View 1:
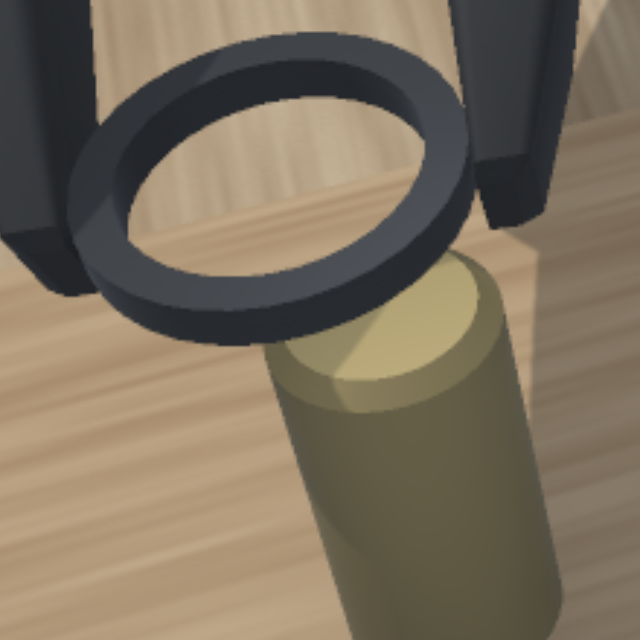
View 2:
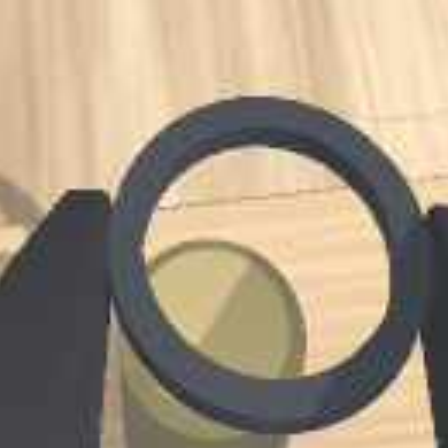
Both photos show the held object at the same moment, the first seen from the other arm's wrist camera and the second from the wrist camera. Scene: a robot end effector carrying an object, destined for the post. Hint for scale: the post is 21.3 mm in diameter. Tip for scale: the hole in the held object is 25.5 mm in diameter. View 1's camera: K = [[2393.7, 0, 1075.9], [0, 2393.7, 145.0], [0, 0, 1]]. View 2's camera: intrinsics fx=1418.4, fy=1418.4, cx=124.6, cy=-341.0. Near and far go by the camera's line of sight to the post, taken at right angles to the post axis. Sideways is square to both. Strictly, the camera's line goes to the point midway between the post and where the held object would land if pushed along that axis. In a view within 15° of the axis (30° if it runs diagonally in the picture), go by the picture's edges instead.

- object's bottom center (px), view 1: [283, 201]
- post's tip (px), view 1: [380, 308]
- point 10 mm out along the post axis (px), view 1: [359, 229]
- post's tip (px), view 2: [211, 328]
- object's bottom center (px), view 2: [265, 263]
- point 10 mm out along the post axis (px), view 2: [213, 295]
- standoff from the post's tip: 15.8 mm
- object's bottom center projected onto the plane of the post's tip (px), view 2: [259, 317]
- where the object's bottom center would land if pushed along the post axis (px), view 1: [319, 329]

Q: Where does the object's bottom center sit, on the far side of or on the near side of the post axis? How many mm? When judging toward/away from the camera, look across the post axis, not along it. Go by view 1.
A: near side, 0.6 mm

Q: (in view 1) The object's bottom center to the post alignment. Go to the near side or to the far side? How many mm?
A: far side, 0.6 mm

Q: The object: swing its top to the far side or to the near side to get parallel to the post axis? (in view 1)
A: far side

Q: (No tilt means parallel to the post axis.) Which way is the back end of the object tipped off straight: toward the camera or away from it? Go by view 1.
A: The back end is tipped toward the camera.

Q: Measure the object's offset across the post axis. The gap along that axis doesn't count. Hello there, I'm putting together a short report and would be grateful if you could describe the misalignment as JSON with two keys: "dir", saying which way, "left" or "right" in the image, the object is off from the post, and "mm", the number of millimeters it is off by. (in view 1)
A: {"dir": "left", "mm": 5.5}

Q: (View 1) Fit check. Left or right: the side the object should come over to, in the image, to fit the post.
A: Right
